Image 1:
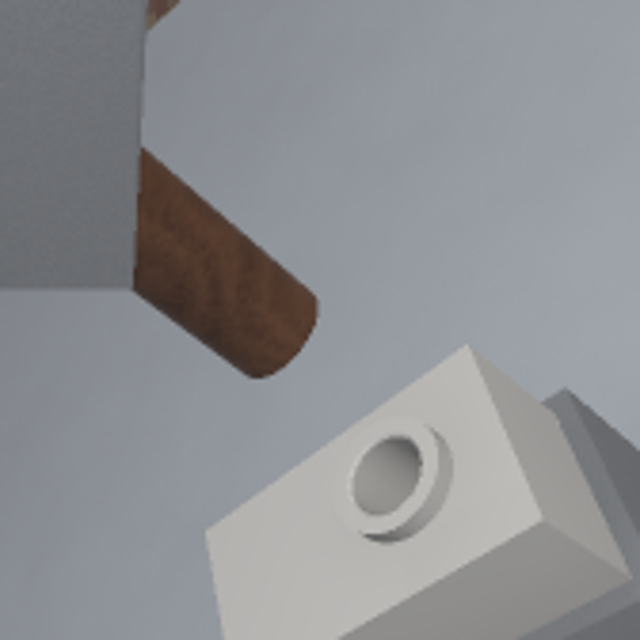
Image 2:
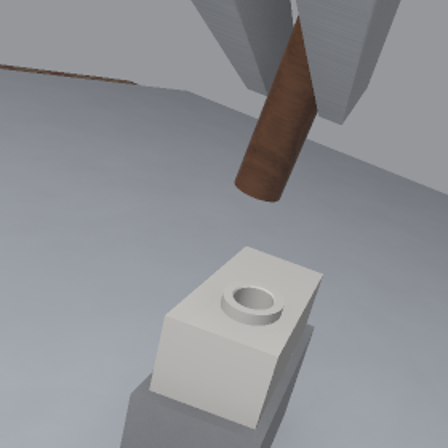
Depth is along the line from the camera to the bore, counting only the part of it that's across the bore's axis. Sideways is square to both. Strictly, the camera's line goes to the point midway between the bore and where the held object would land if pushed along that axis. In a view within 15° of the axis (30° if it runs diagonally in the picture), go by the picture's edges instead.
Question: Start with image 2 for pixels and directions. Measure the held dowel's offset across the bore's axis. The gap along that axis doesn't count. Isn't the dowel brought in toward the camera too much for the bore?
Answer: Yes
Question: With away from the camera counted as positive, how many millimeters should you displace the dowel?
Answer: 11.1 mm
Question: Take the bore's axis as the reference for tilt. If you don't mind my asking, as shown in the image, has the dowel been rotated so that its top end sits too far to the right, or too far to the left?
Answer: Its top end sits 7° too far to the right.
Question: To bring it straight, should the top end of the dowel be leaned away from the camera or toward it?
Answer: Lean it 3 degrees away from the camera.
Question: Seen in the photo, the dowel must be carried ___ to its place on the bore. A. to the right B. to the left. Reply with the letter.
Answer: A
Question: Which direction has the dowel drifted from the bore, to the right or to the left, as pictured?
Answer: It has drifted to the left.
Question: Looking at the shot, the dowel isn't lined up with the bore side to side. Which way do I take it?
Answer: Right
